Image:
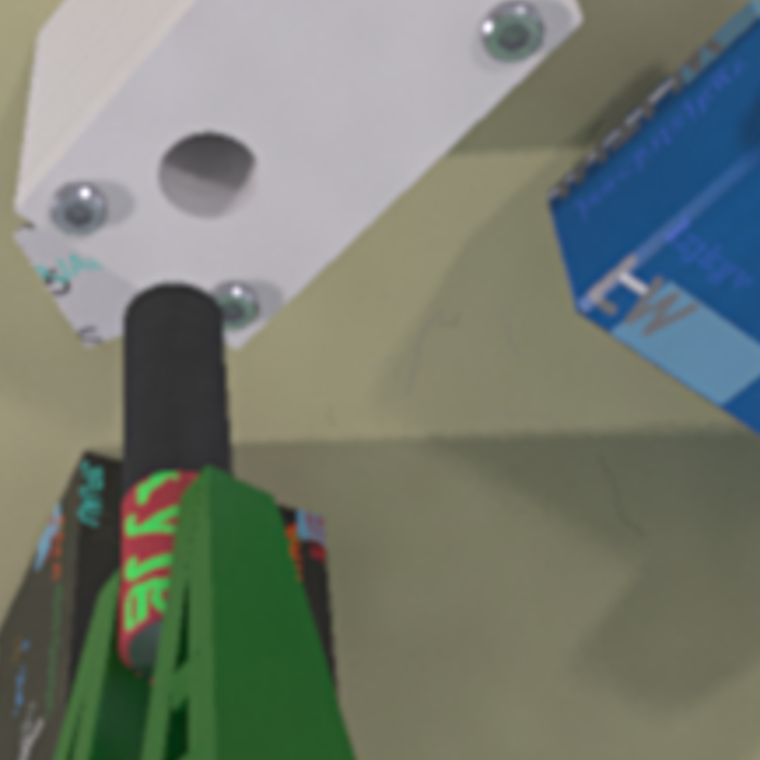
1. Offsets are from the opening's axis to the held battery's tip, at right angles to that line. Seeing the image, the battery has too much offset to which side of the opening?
The left

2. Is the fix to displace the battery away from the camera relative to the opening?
Yes

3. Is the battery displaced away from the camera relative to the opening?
No

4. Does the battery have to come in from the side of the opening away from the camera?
No

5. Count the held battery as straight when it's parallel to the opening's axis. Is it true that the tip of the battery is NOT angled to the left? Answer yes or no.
no
